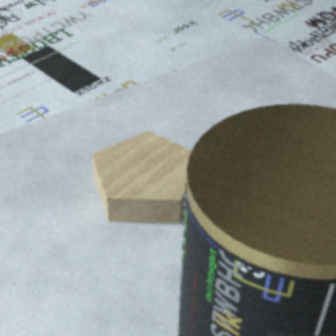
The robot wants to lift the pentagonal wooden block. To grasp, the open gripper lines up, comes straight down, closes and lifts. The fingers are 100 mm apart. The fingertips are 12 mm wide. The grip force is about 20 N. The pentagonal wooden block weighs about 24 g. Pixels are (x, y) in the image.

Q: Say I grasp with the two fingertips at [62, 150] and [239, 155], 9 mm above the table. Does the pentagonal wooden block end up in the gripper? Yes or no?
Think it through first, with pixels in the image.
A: Way in: clear.
The fingers overlap it by 8 mm from their tips.
They meet a corner or a slope.
That's too steep for friction to hold.
Answer: No
